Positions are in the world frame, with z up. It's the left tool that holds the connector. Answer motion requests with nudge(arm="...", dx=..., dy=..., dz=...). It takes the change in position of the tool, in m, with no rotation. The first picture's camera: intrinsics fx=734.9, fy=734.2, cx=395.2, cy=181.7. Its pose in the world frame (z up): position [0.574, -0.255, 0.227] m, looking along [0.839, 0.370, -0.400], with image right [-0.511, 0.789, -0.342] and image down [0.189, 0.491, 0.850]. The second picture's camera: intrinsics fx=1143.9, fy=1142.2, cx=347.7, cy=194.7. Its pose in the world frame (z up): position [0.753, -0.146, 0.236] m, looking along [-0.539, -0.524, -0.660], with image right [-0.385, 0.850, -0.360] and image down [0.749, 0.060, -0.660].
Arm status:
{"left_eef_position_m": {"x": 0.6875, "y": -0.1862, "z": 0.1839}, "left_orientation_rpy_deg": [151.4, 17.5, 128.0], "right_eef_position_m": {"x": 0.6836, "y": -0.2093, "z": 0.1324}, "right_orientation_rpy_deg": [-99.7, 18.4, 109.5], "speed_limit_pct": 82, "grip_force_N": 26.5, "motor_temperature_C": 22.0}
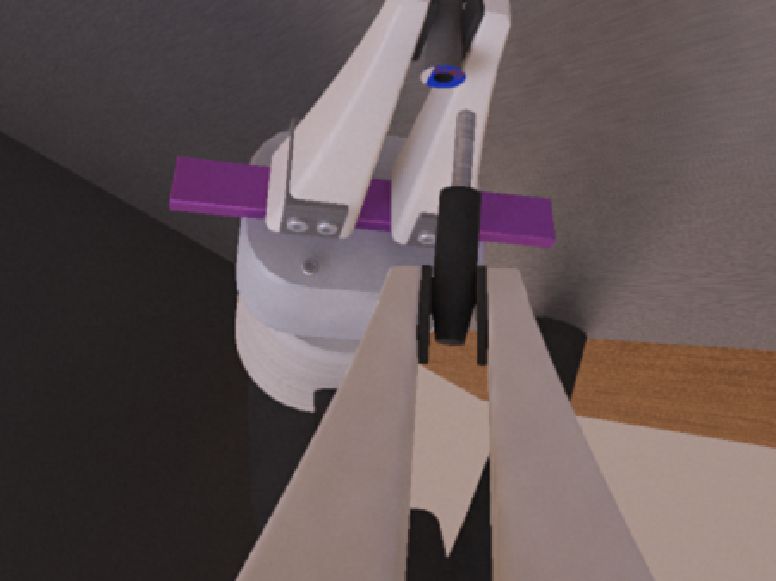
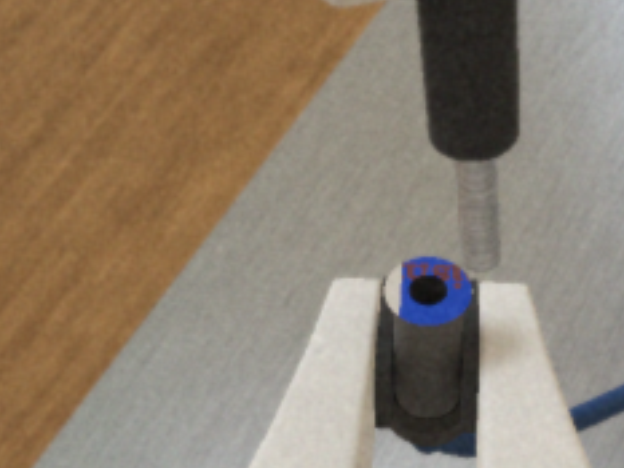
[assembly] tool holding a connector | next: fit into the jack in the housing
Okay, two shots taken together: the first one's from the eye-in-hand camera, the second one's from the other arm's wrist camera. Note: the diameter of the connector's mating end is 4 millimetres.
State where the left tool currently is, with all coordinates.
{"x": 0.6875, "y": -0.1862, "z": 0.1839}
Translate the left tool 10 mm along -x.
nudge(arm="left", dx=-0.0100, dy=0.0000, dz=0.0000)
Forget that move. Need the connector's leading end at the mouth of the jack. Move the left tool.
nudge(arm="left", dx=0.0011, dy=-0.0072, dz=-0.0046)
